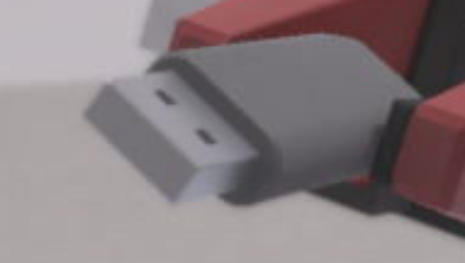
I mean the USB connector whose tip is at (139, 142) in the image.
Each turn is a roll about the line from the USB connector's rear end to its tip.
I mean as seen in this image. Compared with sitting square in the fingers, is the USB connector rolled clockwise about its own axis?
Yes

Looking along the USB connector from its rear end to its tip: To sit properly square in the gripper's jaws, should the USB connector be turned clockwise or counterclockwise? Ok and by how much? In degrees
22° clockwise
